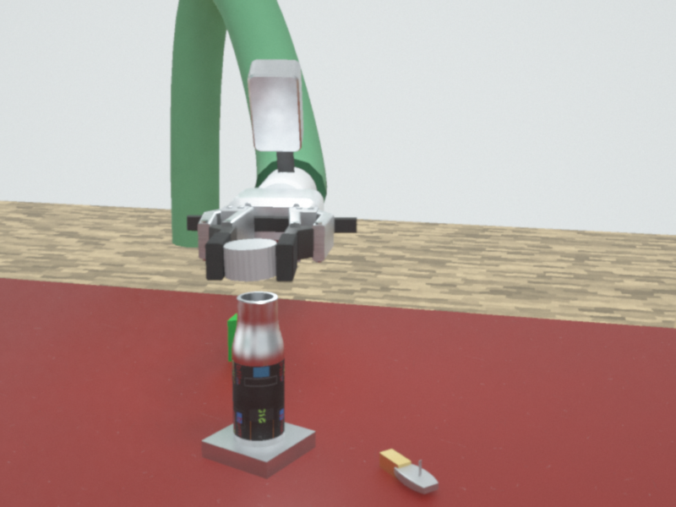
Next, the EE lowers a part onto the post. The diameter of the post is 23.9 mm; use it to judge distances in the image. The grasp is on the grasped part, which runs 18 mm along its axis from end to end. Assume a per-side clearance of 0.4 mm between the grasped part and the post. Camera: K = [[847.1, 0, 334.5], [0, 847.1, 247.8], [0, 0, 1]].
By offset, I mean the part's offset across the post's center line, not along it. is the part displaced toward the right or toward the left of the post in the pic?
toward the left

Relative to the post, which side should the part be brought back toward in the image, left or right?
Right

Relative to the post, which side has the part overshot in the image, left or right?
Left

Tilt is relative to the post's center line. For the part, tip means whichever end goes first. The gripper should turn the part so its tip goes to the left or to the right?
So the tip goes to the left.

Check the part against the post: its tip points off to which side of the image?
Right

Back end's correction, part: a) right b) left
a
